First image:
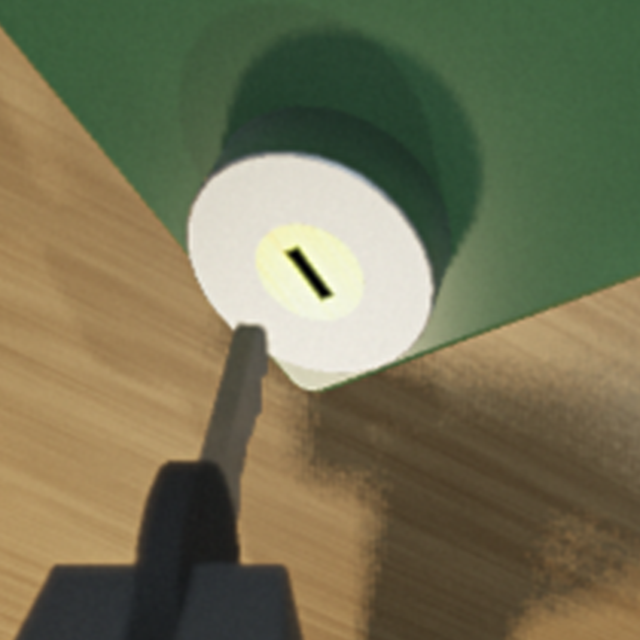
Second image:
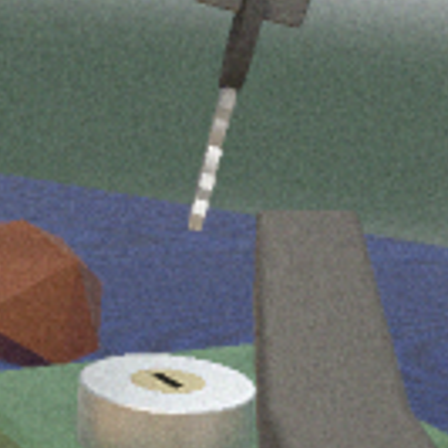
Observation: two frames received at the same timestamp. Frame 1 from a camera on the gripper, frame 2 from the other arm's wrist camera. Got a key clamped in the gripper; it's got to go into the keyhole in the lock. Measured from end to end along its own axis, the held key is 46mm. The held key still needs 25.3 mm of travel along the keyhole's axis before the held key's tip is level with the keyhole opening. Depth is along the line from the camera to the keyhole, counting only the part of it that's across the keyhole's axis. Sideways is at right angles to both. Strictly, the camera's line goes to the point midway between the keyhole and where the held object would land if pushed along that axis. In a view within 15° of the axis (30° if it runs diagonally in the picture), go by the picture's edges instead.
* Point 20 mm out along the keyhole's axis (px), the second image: [177, 269]
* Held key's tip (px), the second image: [194, 228]
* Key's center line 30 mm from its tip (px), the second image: [235, 62]
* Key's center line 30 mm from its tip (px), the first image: [205, 544]
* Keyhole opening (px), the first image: [309, 273]
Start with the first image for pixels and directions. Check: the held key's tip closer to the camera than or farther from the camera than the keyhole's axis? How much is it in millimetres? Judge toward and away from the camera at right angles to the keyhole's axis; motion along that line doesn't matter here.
Closer, 10.5 mm
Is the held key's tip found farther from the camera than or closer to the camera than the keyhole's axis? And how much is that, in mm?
Closer, 10.5 mm
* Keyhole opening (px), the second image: [168, 380]
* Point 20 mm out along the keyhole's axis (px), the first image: [261, 378]
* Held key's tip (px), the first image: [257, 336]
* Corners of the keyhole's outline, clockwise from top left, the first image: [282, 251], [298, 243], [336, 295], [320, 302]
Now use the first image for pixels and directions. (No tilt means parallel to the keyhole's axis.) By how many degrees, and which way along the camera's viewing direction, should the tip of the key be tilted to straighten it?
7.3° toward the camera
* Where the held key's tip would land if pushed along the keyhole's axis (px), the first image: [323, 200]
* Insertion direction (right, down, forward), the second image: [-0.09, 0.97, 0.24]
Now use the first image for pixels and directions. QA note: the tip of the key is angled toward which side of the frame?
Left
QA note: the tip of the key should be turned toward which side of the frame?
Right
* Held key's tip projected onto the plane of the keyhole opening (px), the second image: [182, 364]
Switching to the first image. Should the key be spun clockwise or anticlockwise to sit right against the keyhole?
anticlockwise
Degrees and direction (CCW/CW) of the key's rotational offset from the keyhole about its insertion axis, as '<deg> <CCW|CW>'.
30.5 CW
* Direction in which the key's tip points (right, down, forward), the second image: [-0.25, 0.95, 0.17]
